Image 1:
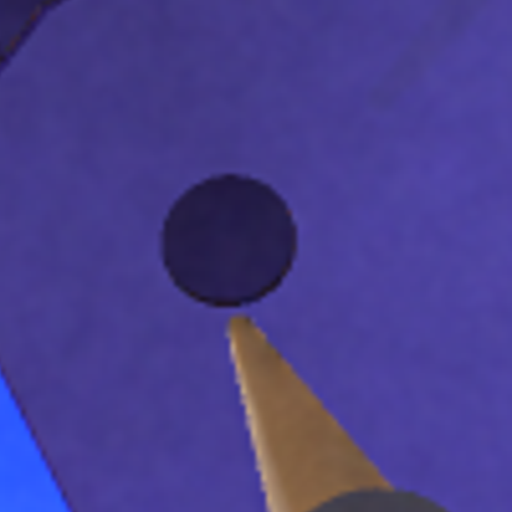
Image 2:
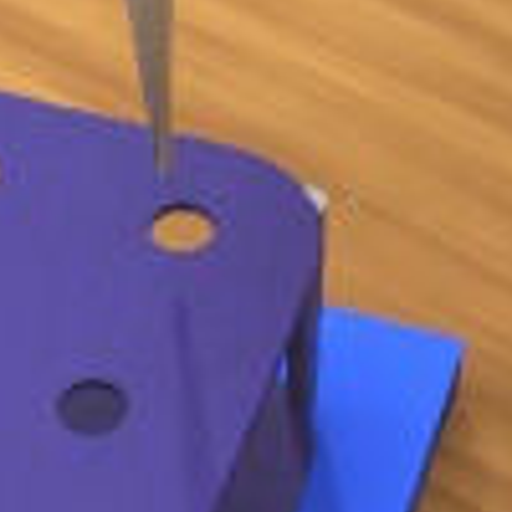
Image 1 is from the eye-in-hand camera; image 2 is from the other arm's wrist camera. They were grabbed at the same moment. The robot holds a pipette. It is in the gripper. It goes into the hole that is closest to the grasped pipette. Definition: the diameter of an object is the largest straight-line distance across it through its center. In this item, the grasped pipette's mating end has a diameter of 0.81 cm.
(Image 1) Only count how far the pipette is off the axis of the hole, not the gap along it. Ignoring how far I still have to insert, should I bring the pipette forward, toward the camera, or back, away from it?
I should bring it forward.
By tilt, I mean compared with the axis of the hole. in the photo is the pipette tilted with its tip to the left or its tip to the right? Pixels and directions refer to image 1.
left
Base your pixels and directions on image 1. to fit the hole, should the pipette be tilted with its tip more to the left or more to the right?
right
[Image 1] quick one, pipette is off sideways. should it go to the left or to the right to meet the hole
to the right
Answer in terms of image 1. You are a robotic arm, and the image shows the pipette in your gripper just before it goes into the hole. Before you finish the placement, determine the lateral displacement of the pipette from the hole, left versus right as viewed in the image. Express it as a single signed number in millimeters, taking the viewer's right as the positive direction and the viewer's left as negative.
-1.2 mm
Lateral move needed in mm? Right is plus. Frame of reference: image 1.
1.2 mm
